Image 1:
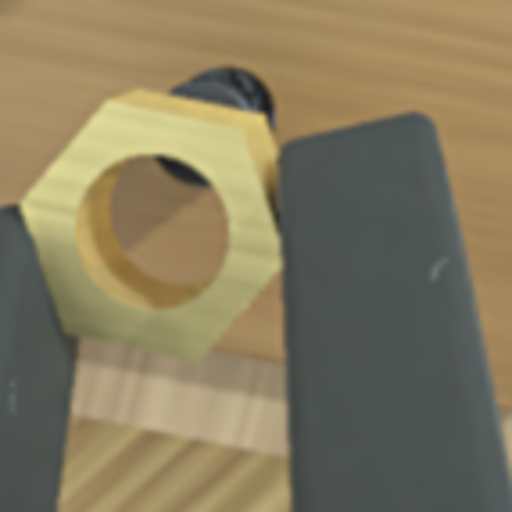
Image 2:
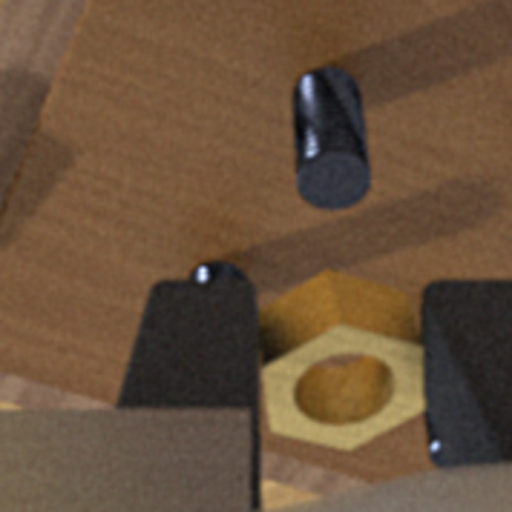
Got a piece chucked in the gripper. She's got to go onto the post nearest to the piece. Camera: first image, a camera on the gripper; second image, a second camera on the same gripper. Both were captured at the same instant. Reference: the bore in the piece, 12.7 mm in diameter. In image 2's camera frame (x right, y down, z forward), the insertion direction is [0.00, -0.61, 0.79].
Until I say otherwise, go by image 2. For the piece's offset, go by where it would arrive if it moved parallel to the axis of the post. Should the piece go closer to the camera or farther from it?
Farther
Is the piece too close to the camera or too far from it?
Too close
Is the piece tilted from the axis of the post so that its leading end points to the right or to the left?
left
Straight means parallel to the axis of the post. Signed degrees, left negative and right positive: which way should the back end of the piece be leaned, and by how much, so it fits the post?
-5°
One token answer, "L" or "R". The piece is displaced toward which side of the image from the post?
L
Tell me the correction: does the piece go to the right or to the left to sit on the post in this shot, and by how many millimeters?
To the right, 2.0 millimeters
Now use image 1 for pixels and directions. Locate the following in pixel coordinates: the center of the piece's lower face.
(181, 211)
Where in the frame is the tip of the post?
(201, 134)
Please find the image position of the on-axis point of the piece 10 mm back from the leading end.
(152, 231)
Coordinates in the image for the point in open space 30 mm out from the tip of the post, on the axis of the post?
(159, 169)
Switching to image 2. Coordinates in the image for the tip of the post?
(334, 182)
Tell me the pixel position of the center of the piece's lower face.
(332, 332)
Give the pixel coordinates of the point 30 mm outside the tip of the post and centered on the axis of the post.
(346, 314)
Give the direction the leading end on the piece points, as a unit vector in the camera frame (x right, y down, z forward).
[-0.10, -0.61, 0.79]
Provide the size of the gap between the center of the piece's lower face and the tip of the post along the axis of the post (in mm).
37.1
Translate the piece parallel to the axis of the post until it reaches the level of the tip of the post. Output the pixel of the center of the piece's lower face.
(319, 165)
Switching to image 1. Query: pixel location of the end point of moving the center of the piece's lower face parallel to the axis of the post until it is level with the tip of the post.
(230, 160)
